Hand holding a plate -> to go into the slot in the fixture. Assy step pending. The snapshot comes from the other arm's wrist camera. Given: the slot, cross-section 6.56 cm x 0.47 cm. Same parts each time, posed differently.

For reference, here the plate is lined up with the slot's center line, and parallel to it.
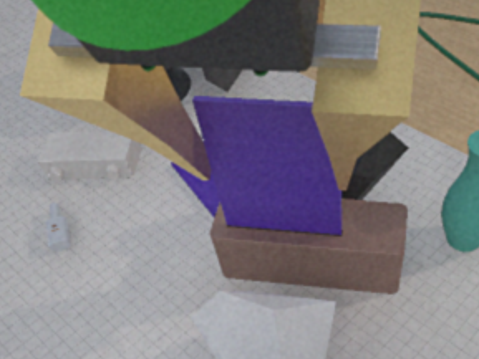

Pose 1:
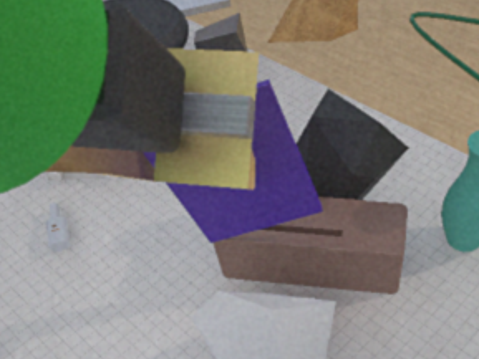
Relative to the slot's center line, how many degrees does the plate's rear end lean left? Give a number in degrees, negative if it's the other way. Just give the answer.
14
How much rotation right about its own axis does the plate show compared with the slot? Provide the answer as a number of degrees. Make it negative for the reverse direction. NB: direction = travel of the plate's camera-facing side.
15
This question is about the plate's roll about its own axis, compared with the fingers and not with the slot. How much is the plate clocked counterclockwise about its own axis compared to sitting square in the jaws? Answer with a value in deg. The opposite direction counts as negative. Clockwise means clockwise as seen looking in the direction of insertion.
15
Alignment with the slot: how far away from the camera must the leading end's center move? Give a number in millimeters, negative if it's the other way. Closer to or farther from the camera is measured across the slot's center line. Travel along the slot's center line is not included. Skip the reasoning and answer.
2.6
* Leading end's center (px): (265, 225)

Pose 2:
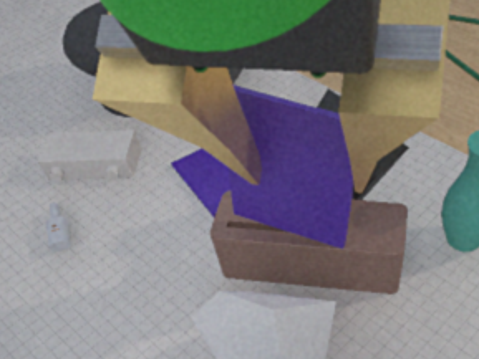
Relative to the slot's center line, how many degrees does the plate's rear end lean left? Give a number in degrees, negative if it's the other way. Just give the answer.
-5
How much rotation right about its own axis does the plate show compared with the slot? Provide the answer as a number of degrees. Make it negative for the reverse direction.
-12
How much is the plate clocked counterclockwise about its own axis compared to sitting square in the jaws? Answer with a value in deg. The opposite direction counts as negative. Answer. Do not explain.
-12
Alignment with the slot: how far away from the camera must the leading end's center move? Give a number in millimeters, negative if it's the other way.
3.6
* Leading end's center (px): (288, 229)

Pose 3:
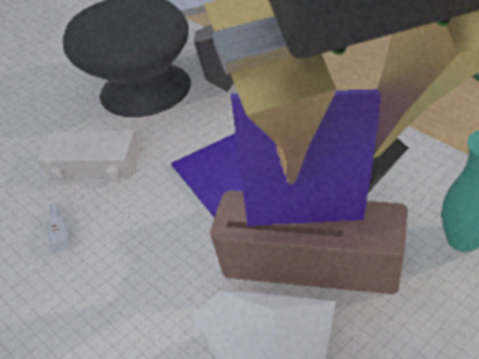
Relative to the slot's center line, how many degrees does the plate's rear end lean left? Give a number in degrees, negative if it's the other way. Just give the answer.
-4
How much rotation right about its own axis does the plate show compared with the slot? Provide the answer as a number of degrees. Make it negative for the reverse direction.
14
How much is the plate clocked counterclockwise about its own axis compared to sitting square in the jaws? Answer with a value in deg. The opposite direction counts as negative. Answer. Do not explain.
-17
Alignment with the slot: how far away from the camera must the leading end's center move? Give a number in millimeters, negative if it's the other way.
-1.3
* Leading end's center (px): (305, 220)

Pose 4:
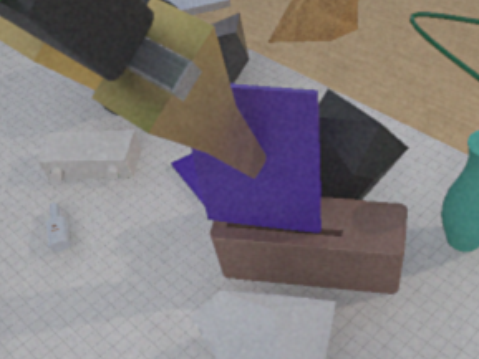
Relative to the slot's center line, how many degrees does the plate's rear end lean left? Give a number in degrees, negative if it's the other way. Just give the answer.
-2
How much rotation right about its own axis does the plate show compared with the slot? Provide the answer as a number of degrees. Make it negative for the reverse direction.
-2
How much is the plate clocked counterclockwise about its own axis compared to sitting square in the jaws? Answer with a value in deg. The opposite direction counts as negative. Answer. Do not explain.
28
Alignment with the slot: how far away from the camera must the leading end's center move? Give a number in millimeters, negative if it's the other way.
-4.3
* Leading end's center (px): (263, 224)

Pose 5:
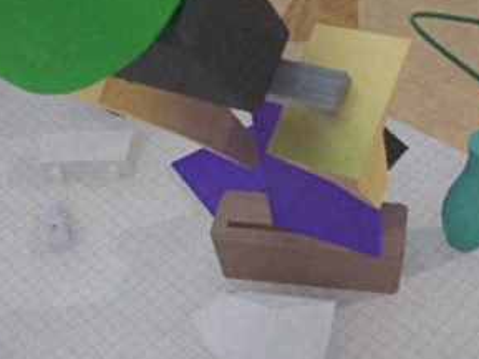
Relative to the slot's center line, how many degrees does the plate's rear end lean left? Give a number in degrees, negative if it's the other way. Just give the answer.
2
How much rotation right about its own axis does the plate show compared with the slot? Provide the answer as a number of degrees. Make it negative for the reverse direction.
-21
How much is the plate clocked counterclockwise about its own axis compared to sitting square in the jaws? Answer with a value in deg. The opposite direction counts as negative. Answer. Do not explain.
0
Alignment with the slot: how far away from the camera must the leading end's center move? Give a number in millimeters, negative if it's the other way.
15.7
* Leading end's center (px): (325, 239)
